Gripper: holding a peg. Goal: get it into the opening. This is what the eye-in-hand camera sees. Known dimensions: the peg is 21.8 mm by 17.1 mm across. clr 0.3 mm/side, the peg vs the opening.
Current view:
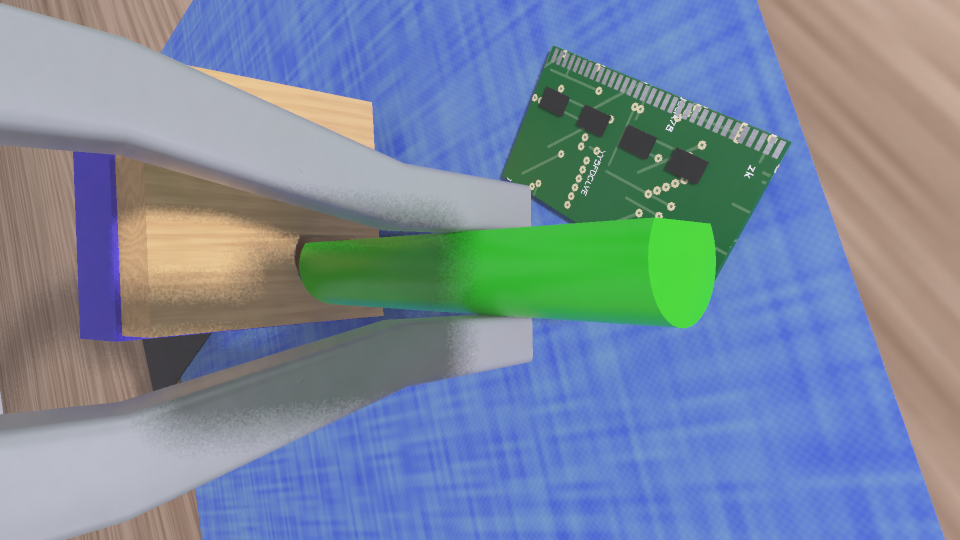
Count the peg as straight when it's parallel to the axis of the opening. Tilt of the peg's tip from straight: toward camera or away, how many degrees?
Away, 2°

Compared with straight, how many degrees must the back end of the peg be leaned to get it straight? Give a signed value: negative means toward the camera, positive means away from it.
+2°

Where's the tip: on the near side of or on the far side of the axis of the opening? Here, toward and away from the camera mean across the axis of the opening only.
near side

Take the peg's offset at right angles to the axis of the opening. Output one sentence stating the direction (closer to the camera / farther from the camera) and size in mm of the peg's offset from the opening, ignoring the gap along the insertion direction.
The peg is 6.6 mm closer to the camera.

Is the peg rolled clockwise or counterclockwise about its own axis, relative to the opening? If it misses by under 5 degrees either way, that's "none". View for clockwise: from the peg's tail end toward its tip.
none

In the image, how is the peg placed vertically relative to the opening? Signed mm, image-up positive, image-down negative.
-2.3 mm

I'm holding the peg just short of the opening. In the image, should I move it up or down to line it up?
up

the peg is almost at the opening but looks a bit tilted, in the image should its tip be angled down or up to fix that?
its tip should be angled down.

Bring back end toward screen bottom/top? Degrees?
Toward screen top, 3°
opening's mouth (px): [329, 258]
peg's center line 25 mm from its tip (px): [386, 264]
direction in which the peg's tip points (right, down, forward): [-0.69, 0.01, 0.72]
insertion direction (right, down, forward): [-0.71, 0.06, 0.71]
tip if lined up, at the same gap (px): [353, 255]
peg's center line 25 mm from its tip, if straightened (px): [387, 259]
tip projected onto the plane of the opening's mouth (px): [311, 268]
